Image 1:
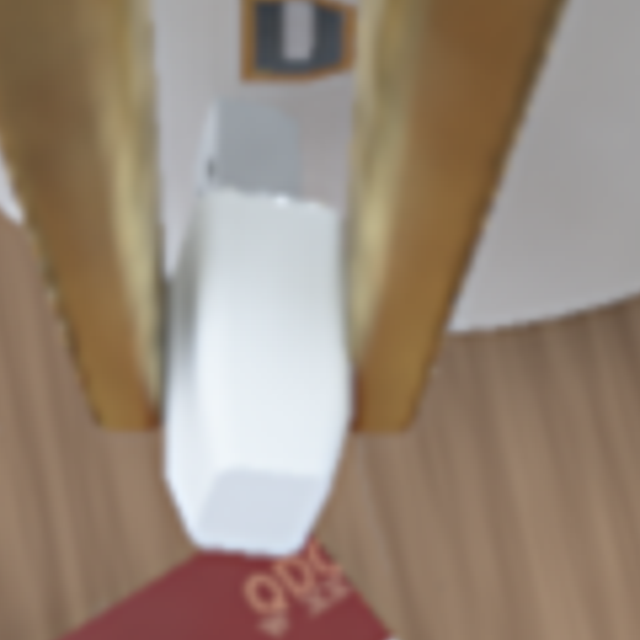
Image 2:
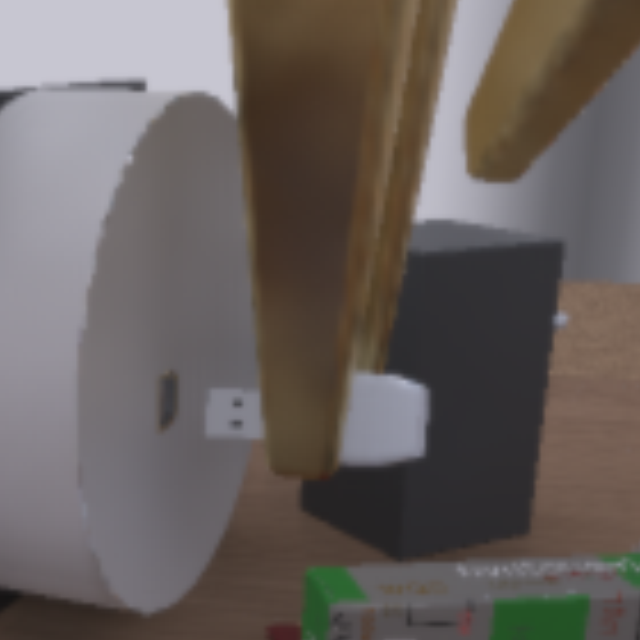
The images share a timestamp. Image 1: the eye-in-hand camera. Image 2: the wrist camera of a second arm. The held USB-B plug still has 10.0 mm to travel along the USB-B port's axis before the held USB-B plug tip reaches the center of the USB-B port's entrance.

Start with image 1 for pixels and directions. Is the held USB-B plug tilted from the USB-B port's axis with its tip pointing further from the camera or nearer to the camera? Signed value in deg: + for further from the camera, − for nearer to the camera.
3.1

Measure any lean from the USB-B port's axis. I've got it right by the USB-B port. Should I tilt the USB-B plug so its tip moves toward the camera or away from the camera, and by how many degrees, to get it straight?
Tip toward the camera, 3.1°

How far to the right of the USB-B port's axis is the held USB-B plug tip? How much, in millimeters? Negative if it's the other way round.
-4.2

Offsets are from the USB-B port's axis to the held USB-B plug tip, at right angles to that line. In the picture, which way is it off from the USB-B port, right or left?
left

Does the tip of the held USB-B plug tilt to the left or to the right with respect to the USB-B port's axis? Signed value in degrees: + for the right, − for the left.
-1.9

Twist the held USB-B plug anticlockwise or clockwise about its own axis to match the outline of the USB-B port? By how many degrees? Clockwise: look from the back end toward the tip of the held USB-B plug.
Anticlockwise, 13.7°

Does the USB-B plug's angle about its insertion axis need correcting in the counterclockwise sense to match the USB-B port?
Yes.
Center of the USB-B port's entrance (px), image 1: (298, 37)
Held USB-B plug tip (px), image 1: (247, 136)
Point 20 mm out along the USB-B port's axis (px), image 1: (298, 241)
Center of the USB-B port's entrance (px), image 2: (167, 400)
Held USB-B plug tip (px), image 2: (211, 411)
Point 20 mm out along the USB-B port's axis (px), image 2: (274, 413)
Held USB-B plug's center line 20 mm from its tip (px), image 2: (325, 417)
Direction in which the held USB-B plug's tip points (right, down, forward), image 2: [-0.92, -0.10, 0.39]
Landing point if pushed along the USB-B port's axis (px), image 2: (158, 405)
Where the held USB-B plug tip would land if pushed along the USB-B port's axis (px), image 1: (248, 35)
